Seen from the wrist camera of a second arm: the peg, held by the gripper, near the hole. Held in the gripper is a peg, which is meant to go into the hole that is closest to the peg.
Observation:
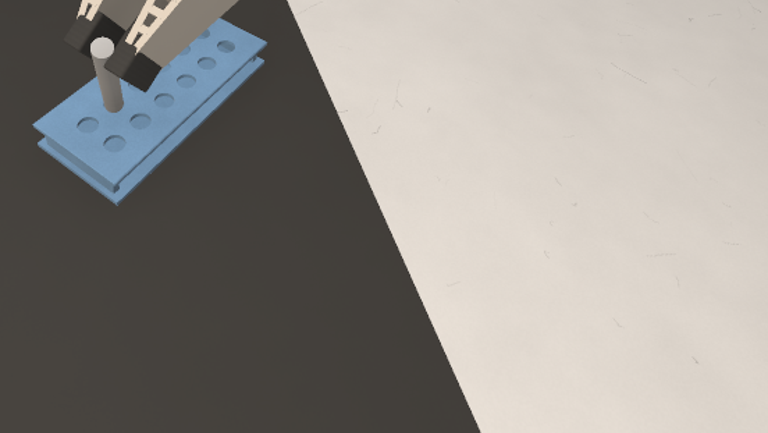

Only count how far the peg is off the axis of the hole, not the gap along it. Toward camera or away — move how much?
1.7 mm away from the camera.

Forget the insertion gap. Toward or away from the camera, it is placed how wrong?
Too much toward the camera

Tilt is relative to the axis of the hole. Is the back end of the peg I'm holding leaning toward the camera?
Yes.

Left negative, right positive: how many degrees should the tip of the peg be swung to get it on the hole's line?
-2°
